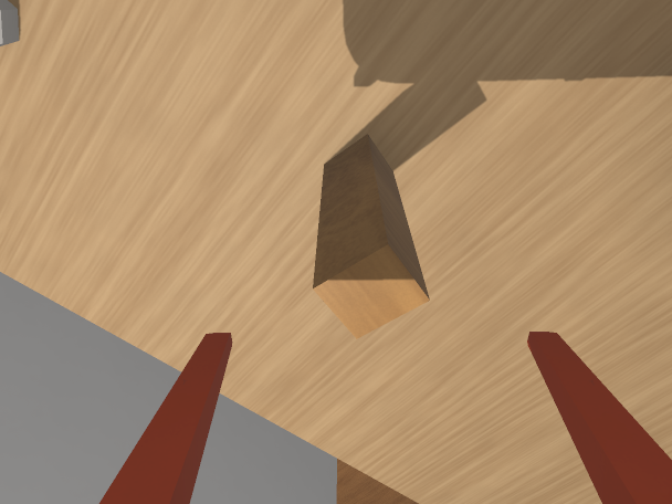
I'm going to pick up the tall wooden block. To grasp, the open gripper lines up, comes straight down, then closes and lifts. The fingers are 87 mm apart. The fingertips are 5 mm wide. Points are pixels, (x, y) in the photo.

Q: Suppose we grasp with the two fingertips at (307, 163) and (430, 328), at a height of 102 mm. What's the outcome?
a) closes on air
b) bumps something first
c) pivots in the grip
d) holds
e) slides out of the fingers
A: d
